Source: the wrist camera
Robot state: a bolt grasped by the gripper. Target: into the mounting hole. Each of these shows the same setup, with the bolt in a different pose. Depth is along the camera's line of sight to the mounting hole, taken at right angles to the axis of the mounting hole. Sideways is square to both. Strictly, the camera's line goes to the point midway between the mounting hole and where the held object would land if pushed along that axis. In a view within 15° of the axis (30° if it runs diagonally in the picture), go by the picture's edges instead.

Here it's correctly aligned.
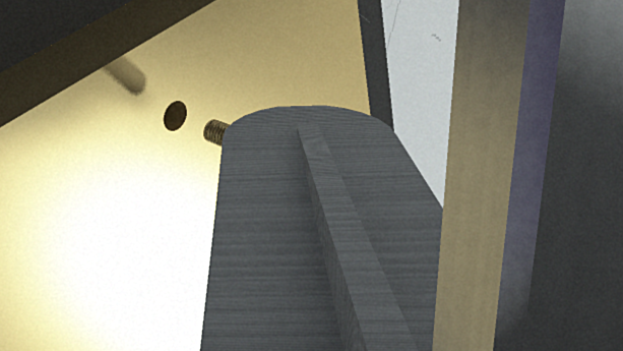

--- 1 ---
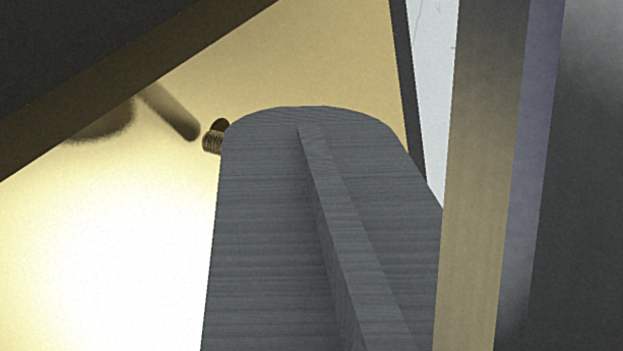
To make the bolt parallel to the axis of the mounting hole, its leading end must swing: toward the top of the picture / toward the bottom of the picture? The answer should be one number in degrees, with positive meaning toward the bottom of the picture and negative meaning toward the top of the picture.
-3
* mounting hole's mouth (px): (219, 133)

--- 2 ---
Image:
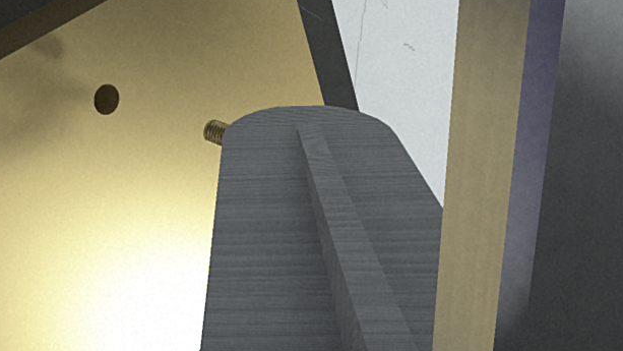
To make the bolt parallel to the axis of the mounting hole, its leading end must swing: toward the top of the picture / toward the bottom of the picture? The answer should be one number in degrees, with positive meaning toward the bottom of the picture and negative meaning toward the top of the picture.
7
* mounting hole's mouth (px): (106, 99)

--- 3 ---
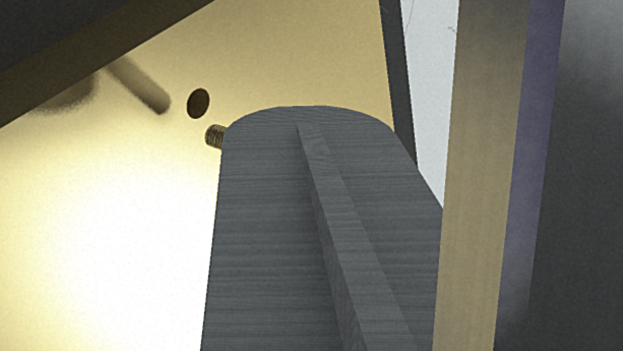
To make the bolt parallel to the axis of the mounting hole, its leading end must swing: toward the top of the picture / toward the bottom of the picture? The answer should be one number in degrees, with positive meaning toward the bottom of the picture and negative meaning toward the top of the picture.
-1
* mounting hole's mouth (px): (198, 103)

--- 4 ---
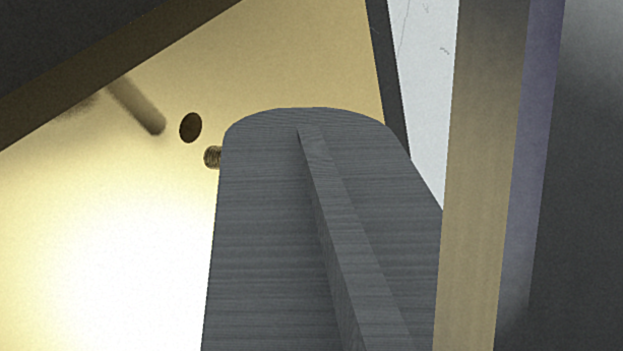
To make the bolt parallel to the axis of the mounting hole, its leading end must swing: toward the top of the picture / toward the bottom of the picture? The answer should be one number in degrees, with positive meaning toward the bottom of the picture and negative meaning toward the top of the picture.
-9
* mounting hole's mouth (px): (190, 127)

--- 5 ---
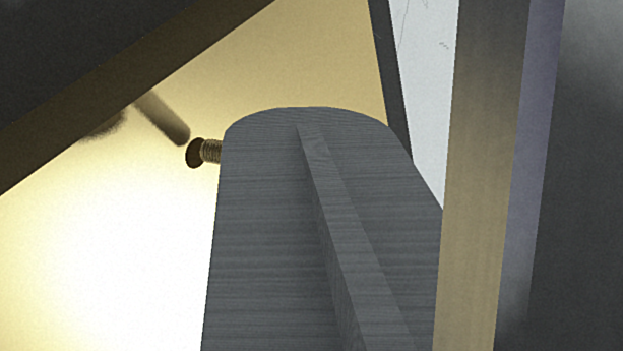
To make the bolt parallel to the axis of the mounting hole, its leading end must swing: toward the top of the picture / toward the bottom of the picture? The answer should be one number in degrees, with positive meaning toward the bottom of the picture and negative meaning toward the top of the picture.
-7
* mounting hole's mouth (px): (196, 153)

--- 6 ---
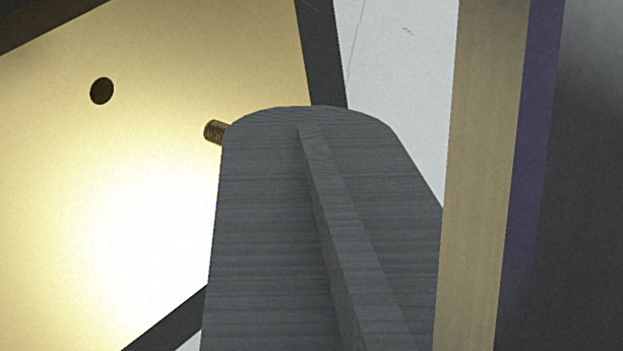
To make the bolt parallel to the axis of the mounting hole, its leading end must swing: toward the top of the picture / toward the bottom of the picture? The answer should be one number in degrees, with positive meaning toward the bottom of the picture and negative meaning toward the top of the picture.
-2
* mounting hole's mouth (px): (101, 91)

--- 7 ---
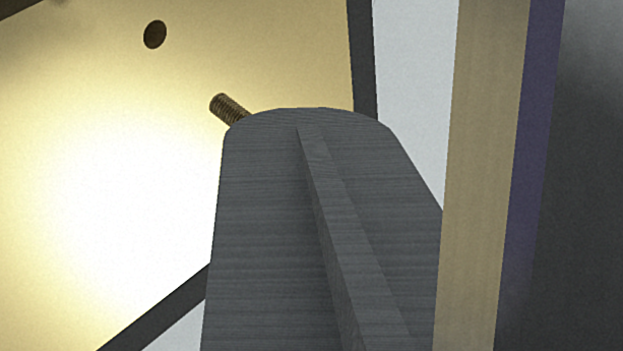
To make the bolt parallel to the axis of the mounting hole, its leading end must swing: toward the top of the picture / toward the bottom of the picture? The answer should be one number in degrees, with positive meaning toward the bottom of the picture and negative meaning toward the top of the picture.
10
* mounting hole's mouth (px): (155, 34)
